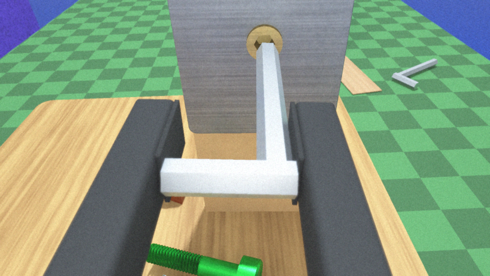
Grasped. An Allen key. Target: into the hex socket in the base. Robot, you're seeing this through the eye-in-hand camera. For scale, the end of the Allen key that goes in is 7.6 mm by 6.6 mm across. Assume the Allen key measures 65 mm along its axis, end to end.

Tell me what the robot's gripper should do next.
Twist the Allen key 2° anticlockwise, as seen from its tail end. Move the Allen key 0.8 mm to the left and 1.3 mm away from the viewer. Then guide it straight in.
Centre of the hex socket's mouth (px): [264, 44]
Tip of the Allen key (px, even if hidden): [267, 51]
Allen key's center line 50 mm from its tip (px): [273, 142]
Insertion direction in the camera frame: [0.02, -0.61, 0.79]
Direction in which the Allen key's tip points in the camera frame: [0.02, -0.61, 0.79]
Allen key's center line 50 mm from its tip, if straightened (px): [273, 142]
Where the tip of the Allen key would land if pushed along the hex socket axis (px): [266, 40]
